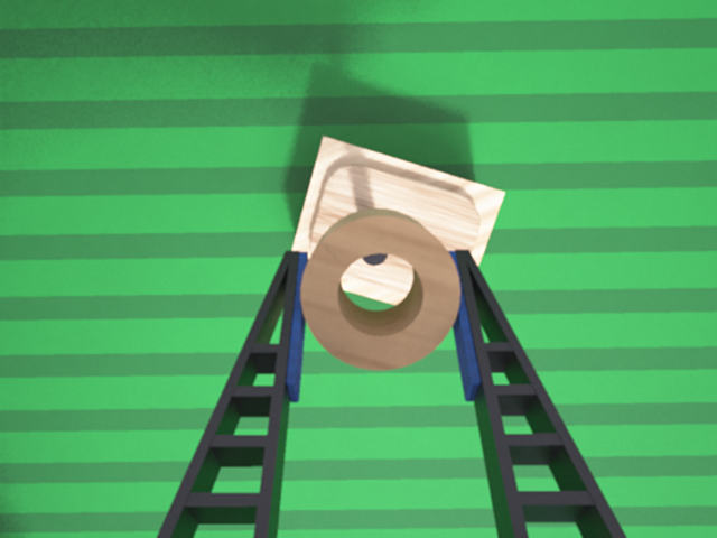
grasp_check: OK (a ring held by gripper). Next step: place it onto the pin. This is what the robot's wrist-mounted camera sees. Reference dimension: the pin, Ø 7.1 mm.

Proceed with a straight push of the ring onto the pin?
Yes. It's lined up and straight, so push it straight on.

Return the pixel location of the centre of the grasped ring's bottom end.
(376, 275)

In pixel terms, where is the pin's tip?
(374, 252)

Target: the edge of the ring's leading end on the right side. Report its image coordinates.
(444, 275)

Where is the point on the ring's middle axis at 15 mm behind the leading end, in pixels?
(380, 293)

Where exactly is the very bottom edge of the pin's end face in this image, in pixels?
(374, 265)

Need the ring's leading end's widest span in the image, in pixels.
135 px

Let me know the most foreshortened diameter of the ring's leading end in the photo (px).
130 px

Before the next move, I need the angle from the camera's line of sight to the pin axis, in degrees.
10.2°

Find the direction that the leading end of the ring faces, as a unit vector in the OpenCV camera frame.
[0.00, -0.21, 0.98]

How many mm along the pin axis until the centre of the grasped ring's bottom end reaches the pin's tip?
Unclear when looking along the axis: about 14 to 28 mm. A look from the side would settle it.

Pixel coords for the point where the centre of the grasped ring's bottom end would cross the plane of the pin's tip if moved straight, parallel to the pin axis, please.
(373, 255)
